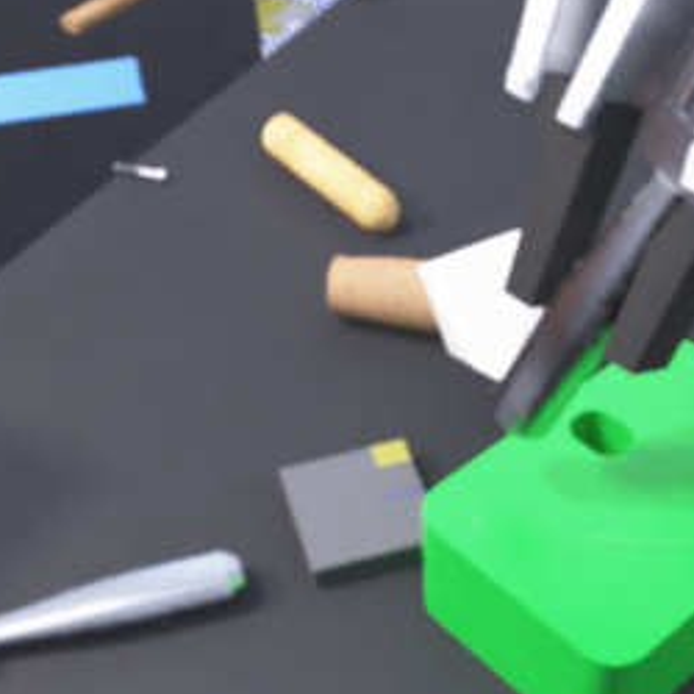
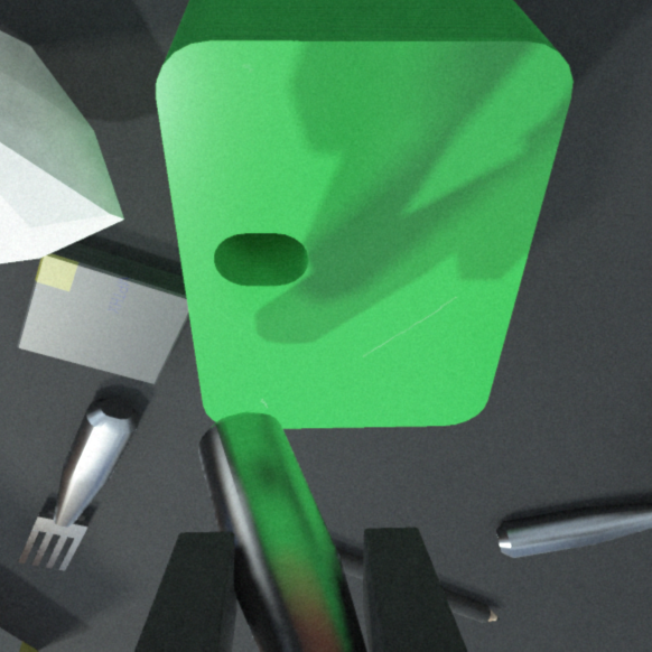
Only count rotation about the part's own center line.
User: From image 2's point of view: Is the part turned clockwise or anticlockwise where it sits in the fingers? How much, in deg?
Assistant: 2° anticlockwise
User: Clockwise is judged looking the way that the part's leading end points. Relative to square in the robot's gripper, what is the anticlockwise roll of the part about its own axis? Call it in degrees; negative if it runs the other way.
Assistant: 2
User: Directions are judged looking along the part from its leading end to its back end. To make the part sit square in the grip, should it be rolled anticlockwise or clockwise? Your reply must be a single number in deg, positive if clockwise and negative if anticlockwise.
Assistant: -2
